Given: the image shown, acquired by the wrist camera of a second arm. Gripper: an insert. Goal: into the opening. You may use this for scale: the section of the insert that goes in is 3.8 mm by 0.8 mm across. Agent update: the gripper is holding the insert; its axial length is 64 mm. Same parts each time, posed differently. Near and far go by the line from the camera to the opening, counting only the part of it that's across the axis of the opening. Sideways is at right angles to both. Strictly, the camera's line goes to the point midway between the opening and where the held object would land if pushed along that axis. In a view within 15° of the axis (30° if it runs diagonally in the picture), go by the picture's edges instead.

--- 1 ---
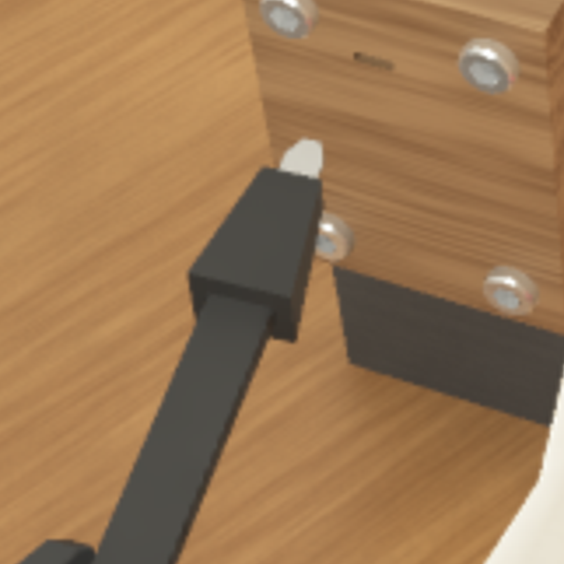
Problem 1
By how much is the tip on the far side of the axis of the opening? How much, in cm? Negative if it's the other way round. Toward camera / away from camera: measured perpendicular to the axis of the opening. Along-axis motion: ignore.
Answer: 0.12
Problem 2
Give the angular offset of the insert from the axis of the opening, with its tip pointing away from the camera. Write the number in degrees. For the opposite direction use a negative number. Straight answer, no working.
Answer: -1
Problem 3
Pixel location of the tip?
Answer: [312, 141]
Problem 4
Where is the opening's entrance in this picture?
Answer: [374, 61]
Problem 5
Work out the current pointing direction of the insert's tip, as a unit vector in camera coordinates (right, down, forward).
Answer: [0.23, -0.72, 0.66]

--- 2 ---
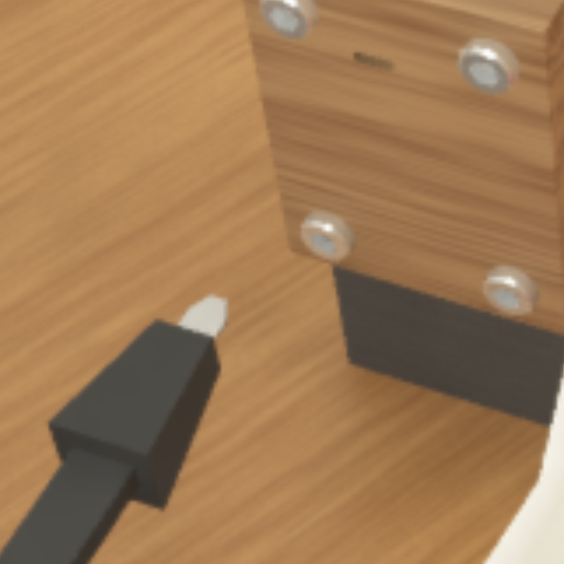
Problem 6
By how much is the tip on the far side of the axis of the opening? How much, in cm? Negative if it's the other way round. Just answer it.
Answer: 0.17
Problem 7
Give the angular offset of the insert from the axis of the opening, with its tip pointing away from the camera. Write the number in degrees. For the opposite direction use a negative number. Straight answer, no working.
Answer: 0
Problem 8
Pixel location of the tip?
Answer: [219, 299]
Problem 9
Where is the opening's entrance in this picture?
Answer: [374, 61]
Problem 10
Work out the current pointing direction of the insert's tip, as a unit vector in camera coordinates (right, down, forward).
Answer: [0.36, -0.62, 0.70]

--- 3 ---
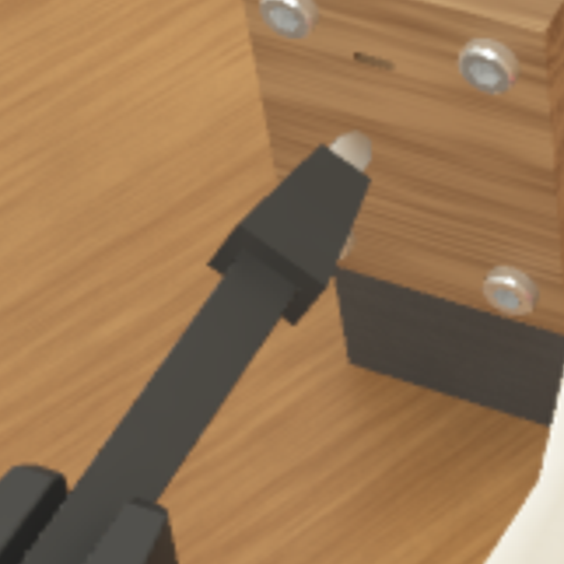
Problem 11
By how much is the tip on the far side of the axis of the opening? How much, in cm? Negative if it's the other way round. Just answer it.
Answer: -0.16
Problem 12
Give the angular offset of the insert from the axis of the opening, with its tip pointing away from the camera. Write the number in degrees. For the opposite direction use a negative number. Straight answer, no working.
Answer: 3
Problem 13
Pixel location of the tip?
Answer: [363, 135]
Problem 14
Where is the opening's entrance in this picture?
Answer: [374, 61]
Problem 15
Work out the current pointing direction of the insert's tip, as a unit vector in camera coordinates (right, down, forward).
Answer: [0.35, -0.58, 0.74]

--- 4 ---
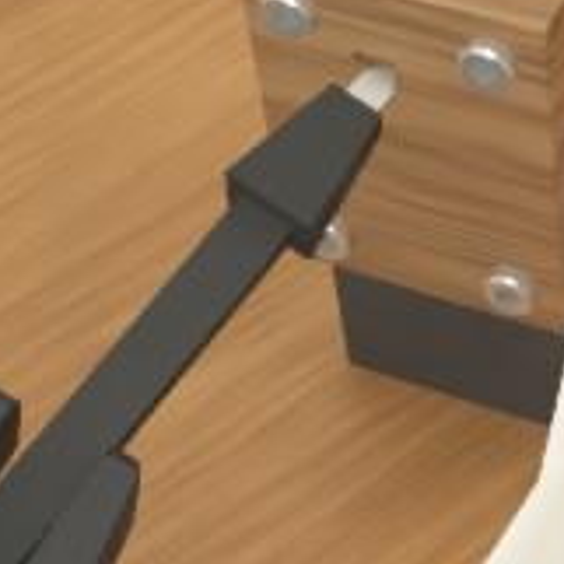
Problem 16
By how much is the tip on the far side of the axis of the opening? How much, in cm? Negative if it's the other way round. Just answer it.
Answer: -0.24
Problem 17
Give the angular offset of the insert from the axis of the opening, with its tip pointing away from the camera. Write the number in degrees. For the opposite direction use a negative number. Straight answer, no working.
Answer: -15
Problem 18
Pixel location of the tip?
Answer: [390, 68]
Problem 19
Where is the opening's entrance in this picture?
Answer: [374, 61]
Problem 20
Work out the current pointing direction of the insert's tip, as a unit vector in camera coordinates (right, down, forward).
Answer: [0.53, -0.68, 0.50]

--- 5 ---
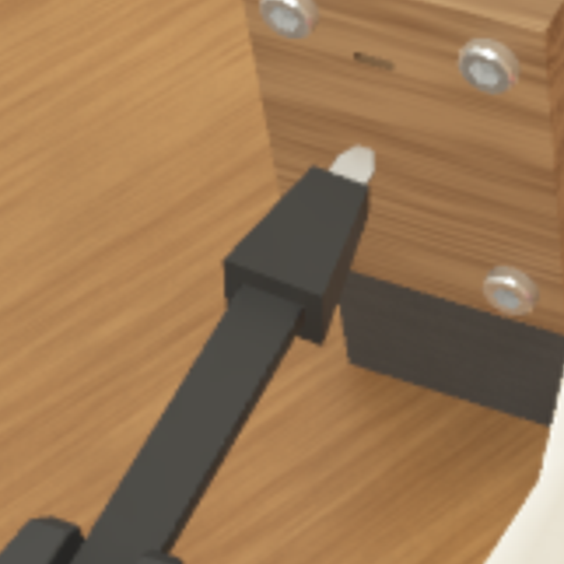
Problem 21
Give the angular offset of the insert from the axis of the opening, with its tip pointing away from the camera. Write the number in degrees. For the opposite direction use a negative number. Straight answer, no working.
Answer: -1
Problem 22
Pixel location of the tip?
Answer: [365, 149]
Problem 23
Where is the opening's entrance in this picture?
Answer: [374, 61]
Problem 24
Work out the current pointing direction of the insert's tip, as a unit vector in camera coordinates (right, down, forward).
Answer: [0.34, -0.65, 0.68]

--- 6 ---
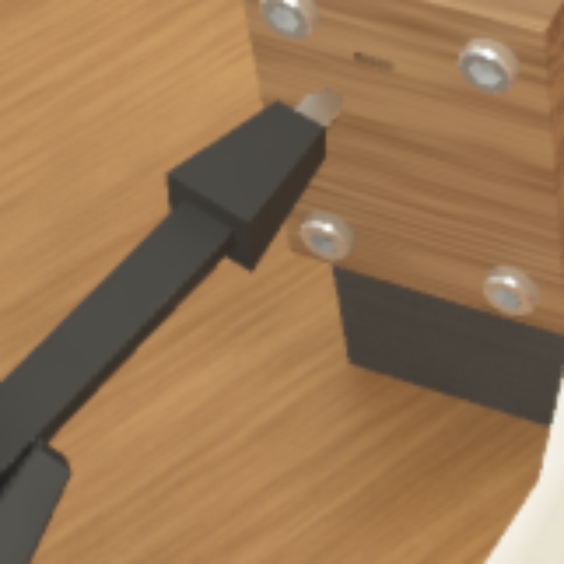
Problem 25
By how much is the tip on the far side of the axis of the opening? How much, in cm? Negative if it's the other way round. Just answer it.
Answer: 0.25
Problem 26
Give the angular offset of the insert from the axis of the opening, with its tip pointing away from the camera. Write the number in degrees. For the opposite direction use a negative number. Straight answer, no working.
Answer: -6
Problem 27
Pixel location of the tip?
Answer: [336, 93]
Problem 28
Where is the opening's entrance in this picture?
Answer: [374, 61]
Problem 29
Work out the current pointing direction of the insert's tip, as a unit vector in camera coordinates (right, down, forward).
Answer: [0.52, -0.58, 0.63]

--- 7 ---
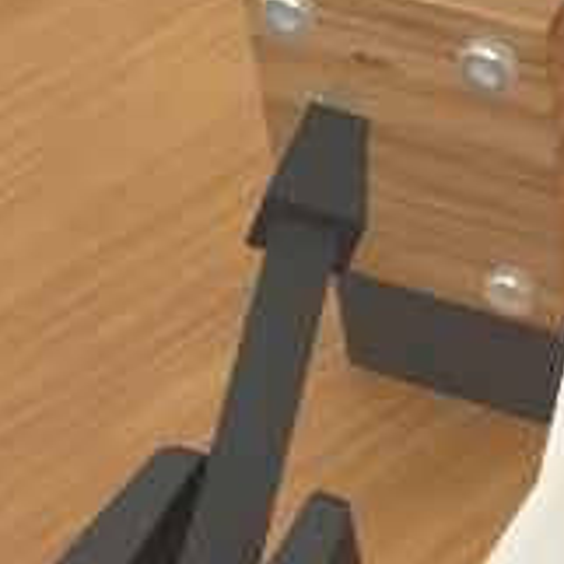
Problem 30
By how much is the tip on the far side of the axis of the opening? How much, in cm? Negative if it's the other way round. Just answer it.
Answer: 0.12
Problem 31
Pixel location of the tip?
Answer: [344, 83]
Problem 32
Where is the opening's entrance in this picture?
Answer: [374, 61]
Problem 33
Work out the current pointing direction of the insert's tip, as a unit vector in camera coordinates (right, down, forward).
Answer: [0.08, -0.66, 0.75]

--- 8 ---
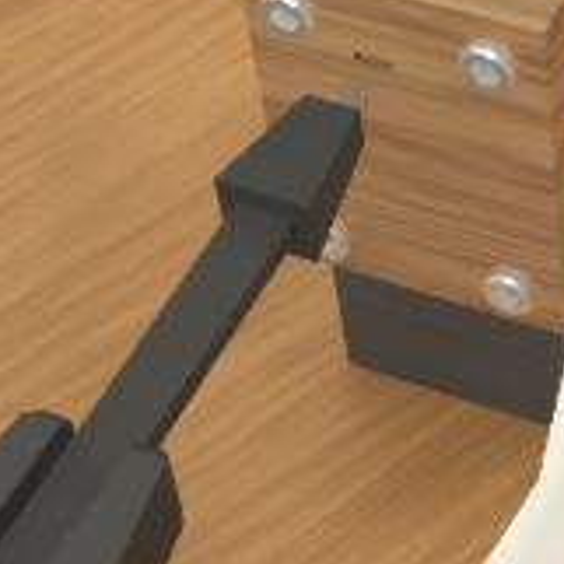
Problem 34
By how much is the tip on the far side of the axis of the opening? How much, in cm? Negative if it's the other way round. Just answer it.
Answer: 0.00
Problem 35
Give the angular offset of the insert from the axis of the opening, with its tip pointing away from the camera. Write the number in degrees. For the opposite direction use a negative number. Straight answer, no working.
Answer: 0
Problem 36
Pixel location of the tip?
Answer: [361, 80]
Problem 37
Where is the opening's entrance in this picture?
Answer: [374, 61]
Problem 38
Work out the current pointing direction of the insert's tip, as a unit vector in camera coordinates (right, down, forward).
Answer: [0.36, -0.62, 0.70]
